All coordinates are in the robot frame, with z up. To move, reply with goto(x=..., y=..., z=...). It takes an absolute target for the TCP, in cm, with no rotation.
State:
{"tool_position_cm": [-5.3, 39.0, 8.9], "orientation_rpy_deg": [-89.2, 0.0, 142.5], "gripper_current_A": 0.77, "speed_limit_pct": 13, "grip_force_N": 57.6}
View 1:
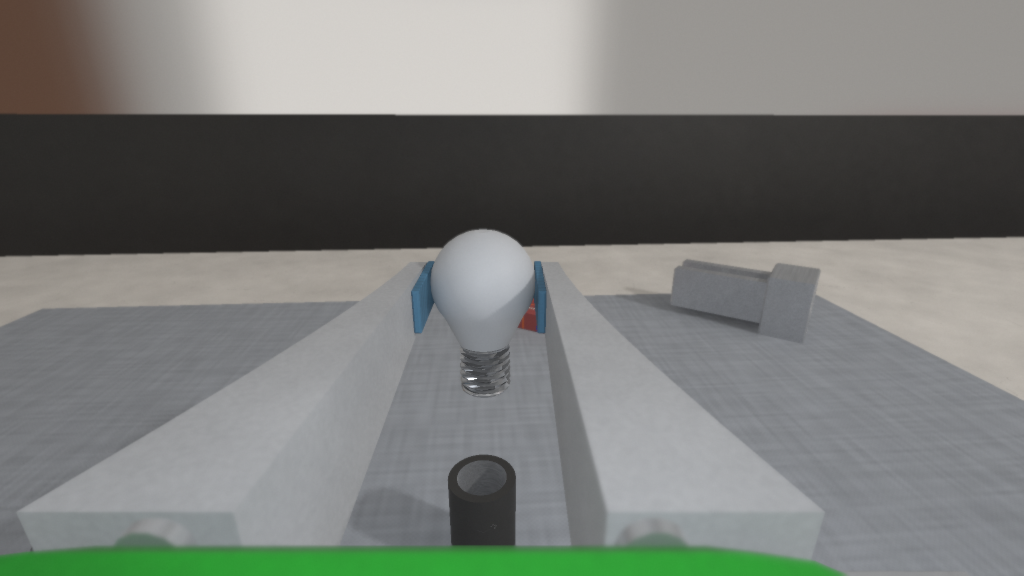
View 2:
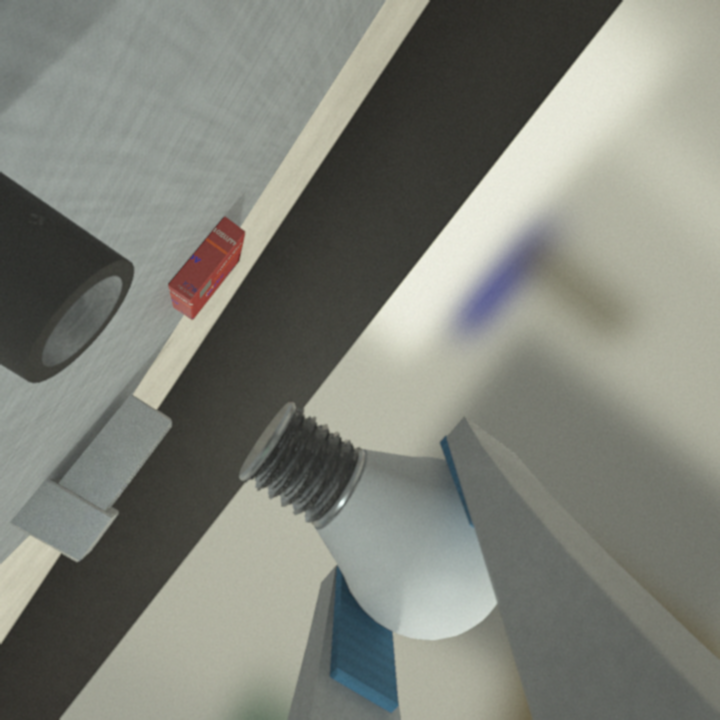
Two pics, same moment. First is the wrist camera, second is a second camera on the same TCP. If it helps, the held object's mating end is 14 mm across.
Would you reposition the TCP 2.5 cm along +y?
goto(x=-5.3, y=41.5, z=8.9)
